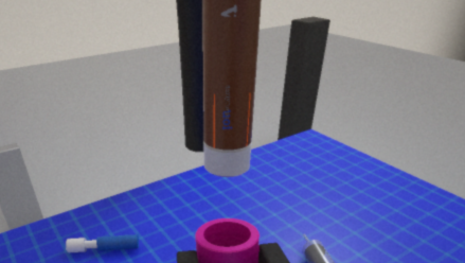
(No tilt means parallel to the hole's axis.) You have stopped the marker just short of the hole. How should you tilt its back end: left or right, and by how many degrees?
Left, 2°

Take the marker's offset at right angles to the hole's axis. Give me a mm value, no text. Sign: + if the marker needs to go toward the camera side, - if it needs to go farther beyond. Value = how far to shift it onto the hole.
7.0

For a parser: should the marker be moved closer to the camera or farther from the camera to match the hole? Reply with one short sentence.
It should be moved closer to the camera.

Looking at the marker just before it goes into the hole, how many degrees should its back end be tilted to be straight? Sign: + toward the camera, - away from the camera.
-6°

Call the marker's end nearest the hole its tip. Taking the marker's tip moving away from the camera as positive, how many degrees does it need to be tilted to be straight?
-6°

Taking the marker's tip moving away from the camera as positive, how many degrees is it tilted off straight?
6°
